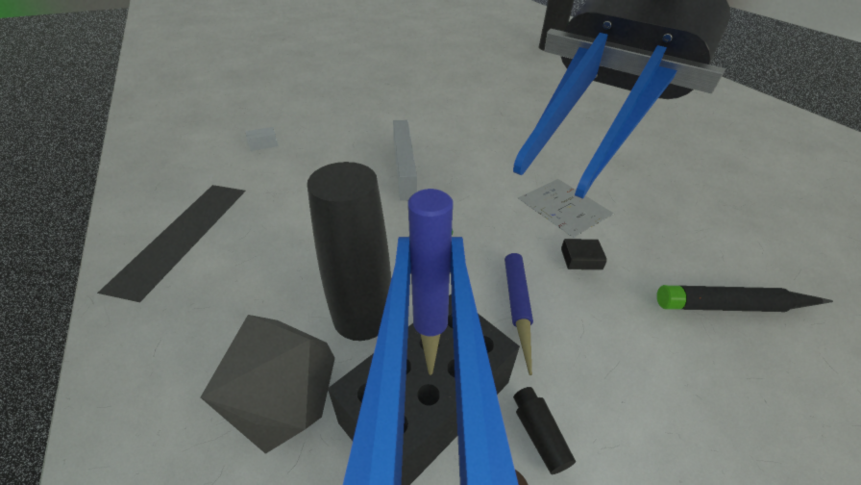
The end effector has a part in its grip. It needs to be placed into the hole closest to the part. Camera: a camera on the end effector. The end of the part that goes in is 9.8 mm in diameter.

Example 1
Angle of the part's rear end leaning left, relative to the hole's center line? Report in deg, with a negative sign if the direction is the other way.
1
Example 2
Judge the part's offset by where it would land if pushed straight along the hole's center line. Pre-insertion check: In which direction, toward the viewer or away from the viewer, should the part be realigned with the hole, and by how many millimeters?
Toward the viewer, 2.0 mm
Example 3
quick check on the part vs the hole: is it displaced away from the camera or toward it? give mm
away from the camera, 2.0 mm
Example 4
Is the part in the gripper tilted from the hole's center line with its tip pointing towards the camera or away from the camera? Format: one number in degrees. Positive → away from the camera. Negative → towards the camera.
-1
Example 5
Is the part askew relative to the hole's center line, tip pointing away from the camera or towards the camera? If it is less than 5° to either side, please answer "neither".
neither
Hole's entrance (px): (428, 394)
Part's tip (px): (430, 372)
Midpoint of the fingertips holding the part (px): (430, 244)
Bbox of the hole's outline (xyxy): [417, 384, 439, 405]
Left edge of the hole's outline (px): (417, 394)
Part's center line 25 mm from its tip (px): (430, 342)
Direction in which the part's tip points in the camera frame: [0.00, 0.75, 0.66]
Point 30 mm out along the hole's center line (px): (429, 363)
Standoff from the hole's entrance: 17.9 mm
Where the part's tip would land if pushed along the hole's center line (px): (429, 390)
